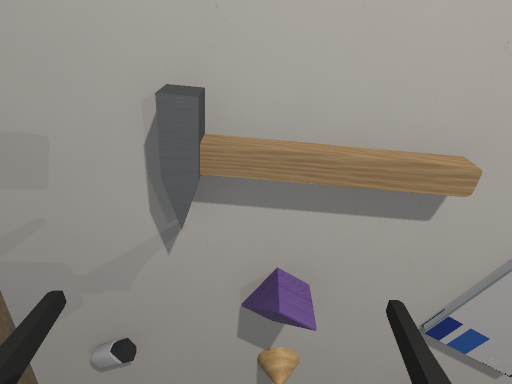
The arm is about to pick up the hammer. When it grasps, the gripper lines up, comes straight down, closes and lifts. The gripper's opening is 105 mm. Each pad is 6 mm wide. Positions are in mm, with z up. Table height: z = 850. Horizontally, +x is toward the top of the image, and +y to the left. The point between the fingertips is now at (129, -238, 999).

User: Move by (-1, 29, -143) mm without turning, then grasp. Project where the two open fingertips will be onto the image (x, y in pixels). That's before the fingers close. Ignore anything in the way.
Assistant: (132, 140) and (279, 144)

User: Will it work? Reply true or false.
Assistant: false

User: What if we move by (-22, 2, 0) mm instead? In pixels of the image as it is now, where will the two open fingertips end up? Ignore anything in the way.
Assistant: (76, 338) and (368, 347)

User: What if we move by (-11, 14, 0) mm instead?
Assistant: (34, 318) and (340, 327)

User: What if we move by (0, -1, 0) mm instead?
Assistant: (68, 295) and (390, 304)

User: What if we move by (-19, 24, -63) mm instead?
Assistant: (94, 228) and (293, 233)

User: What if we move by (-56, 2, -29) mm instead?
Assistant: (126, 329) and (340, 335)

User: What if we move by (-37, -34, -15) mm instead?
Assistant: (189, 331) and (439, 338)
